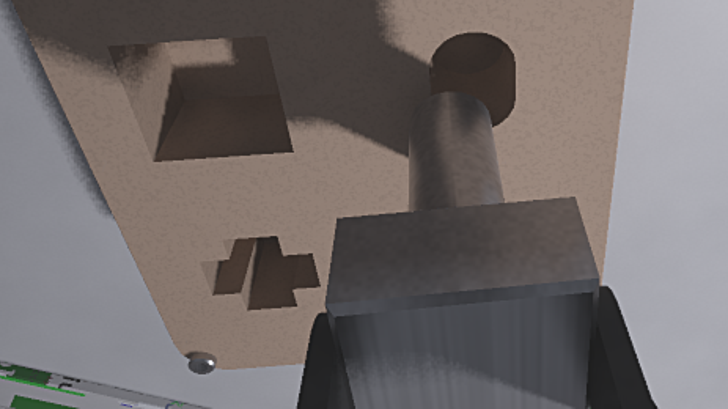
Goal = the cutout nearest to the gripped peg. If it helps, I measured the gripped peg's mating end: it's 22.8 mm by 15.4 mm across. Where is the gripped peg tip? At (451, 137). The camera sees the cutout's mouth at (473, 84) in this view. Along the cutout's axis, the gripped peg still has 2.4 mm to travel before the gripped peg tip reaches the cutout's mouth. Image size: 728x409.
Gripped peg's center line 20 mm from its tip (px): (457, 216)
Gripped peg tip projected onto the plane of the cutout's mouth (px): (450, 128)

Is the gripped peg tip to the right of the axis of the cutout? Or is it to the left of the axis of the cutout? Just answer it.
Left

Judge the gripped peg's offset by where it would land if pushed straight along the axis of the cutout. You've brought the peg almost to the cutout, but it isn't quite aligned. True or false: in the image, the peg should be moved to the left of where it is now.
False

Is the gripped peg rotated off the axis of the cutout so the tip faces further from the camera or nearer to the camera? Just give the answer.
Further

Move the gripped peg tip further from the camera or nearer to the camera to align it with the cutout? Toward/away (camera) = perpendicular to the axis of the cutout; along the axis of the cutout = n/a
Nearer
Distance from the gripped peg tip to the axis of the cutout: 11 mm
